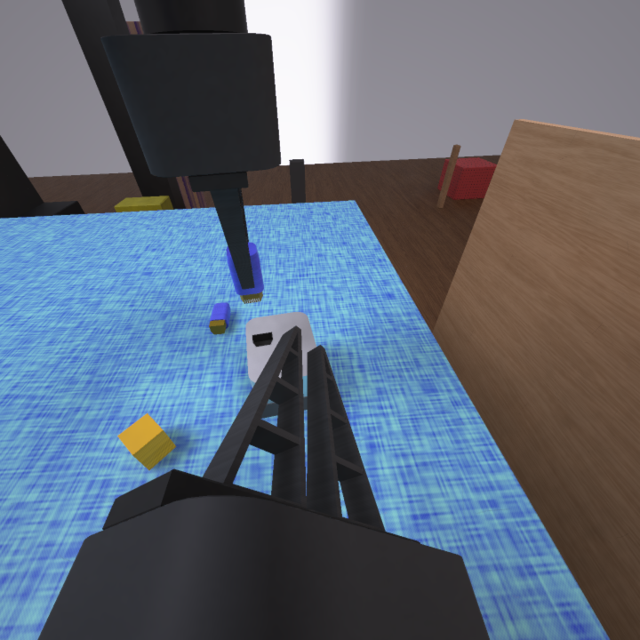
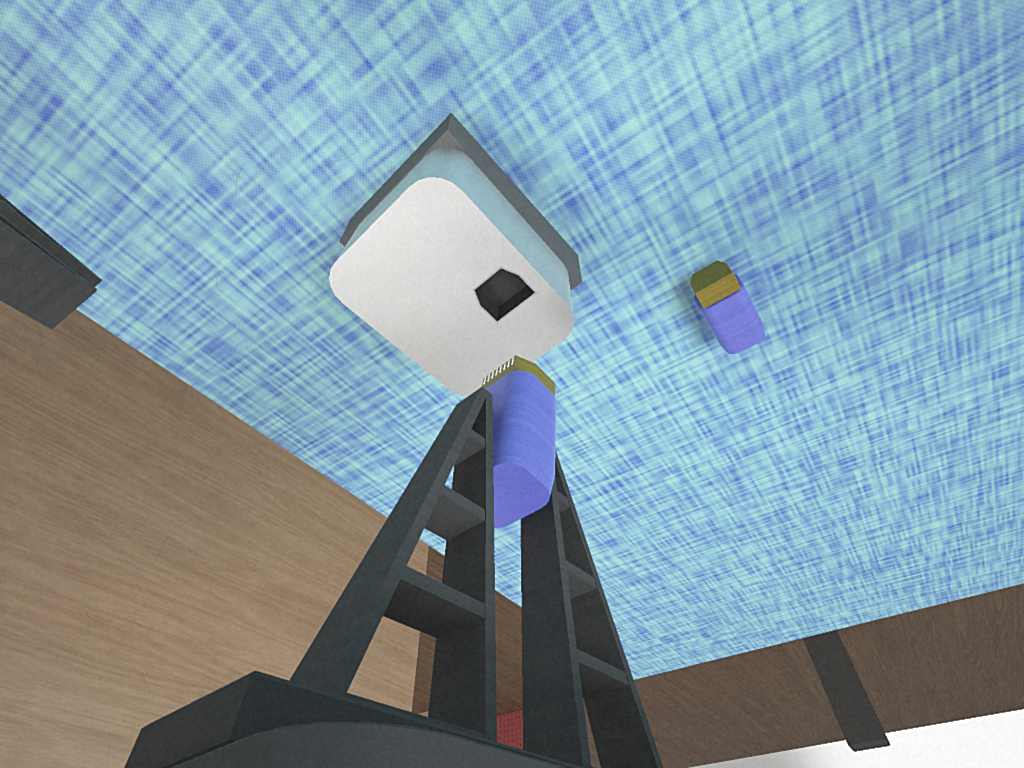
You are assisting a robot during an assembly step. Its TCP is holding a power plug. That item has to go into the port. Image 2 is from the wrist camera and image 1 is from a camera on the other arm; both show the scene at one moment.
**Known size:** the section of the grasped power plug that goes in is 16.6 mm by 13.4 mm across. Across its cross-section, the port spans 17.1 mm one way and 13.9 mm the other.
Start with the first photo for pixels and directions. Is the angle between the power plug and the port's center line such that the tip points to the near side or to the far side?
Far side
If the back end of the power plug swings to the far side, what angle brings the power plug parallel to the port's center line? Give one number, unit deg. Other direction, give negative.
+5
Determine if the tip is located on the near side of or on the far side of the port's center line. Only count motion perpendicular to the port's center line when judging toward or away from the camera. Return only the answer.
Far side
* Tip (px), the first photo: [251, 296]
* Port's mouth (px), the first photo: [262, 339]
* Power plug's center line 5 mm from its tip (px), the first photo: [250, 291]
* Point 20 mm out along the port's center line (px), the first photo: [259, 323]
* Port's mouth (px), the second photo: [501, 293]
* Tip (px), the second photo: [516, 382]
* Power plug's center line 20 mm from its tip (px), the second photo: [510, 429]
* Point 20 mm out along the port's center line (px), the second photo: [499, 326]
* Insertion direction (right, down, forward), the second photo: [0.02, -0.64, 0.77]
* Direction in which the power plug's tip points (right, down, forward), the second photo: [0.08, -0.58, 0.81]
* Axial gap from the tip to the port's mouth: 0.0431 m
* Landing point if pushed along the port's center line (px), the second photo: [518, 302]
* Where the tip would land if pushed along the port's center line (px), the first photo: [260, 334]
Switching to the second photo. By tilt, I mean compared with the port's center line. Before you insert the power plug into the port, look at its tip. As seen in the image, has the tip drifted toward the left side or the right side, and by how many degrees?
The right side, 3 degrees
